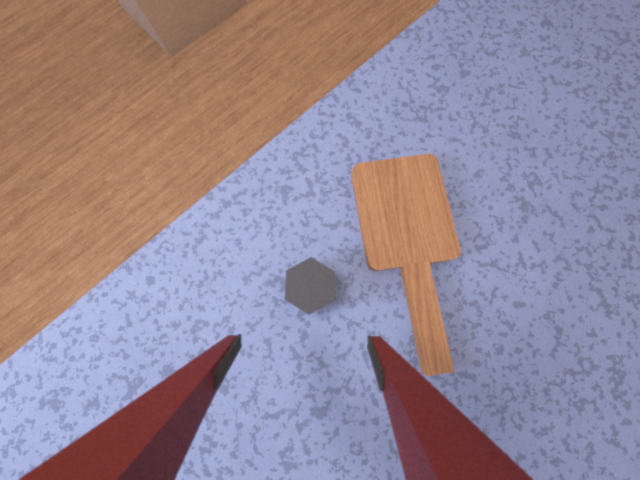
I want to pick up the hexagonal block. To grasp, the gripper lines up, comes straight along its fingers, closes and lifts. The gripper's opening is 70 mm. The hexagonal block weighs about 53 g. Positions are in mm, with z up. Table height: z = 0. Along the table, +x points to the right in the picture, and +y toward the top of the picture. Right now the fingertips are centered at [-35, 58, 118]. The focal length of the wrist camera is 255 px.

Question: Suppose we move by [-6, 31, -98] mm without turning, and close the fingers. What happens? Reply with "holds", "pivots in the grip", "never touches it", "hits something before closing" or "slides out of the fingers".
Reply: holds

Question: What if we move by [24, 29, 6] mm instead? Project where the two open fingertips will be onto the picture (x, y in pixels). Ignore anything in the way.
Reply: [285, 287] and [411, 288]

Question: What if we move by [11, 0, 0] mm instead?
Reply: [262, 340] and [387, 341]

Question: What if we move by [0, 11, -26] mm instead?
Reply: [254, 316] and [359, 317]

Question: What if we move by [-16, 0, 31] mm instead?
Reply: [184, 353] and [343, 355]
